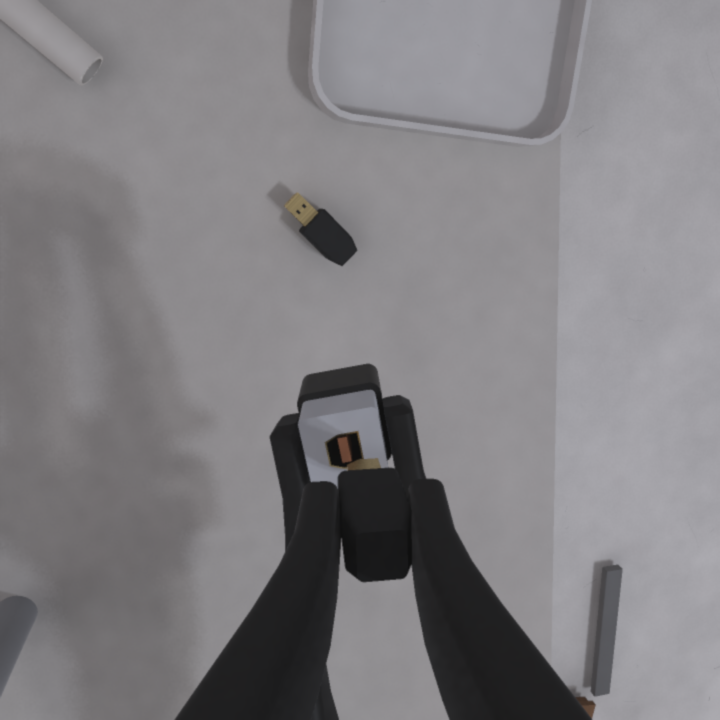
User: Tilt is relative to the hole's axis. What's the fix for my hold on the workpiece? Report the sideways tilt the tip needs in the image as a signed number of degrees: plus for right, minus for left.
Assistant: 5°
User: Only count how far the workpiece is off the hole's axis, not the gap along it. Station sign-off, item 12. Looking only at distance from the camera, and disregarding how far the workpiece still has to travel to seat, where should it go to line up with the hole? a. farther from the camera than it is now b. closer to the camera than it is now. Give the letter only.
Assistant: b
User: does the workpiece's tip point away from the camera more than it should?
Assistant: yes
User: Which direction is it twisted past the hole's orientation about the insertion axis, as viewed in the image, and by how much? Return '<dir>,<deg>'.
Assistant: clockwise,9
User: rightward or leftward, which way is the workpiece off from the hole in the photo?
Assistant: rightward
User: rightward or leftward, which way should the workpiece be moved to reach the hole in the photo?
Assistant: leftward
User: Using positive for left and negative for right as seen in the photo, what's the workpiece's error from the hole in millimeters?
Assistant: -4.3 mm
